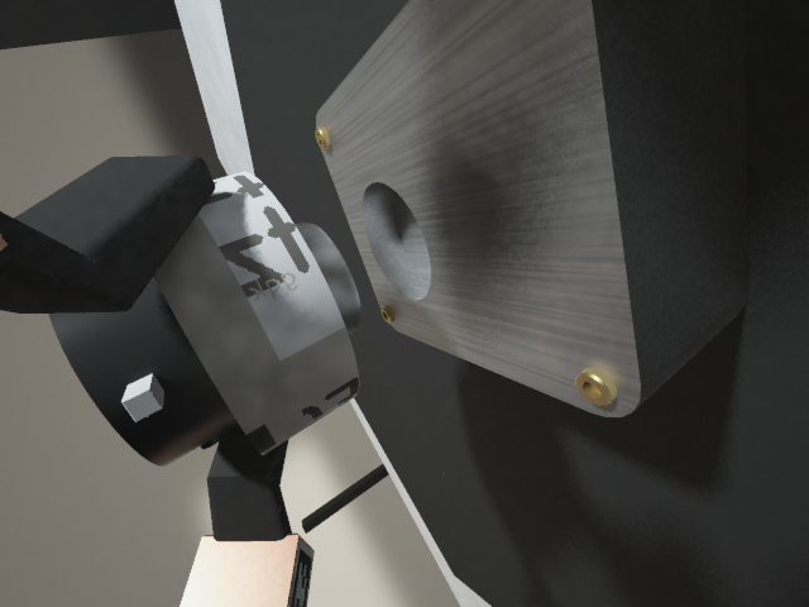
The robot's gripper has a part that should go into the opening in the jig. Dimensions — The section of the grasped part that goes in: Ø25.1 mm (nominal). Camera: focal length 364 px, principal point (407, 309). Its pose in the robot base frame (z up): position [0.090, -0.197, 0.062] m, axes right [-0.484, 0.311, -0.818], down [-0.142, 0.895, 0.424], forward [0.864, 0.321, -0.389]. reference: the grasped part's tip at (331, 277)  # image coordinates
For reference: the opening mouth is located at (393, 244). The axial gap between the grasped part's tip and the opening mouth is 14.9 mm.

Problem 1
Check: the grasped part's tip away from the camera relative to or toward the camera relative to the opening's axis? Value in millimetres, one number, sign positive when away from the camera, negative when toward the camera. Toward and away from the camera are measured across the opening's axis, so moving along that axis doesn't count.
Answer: 3.5
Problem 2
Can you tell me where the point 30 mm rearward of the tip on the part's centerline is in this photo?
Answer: (182, 344)
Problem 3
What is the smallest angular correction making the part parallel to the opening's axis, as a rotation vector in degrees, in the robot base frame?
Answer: [0, 3, 0]
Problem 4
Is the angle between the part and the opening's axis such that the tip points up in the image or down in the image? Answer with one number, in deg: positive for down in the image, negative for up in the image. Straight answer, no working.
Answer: -1
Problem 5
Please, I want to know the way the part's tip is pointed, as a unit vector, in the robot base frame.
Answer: [0.05, -0.01, -1.00]
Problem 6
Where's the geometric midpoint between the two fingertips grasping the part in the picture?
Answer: (231, 305)
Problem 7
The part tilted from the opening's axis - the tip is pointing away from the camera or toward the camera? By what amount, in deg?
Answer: Away, 3°
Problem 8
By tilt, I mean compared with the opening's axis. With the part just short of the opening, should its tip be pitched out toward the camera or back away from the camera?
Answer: Out toward the camera
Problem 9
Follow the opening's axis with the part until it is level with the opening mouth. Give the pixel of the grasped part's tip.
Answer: (389, 252)
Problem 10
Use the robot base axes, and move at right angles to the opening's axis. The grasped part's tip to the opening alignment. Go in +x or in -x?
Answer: -x
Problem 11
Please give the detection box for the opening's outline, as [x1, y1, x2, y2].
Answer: [362, 182, 430, 300]
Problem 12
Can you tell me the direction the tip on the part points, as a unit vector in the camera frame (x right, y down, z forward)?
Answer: [0.79, -0.44, 0.43]
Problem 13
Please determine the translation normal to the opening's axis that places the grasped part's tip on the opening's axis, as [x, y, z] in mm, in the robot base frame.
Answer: [-3.3, -1.8, 0.0]
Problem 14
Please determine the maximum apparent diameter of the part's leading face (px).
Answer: 114 px
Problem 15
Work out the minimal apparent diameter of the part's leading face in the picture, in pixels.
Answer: 34 px
